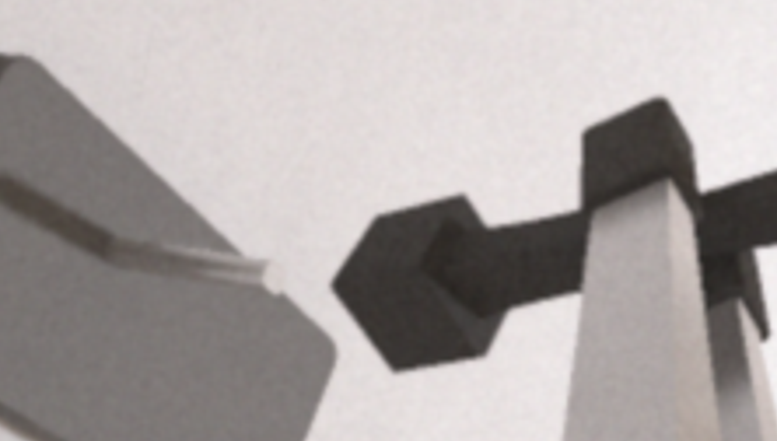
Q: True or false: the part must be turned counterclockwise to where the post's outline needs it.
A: True
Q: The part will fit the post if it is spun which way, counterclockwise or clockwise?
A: counterclockwise
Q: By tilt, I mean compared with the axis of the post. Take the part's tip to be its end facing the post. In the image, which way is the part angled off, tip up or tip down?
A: Tip down
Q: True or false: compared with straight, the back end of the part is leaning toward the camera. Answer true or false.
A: true
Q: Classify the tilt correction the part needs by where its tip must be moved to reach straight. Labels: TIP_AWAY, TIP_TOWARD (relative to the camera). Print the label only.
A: TIP_TOWARD
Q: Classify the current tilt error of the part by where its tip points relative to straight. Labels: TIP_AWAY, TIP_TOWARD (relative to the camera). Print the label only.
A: TIP_AWAY
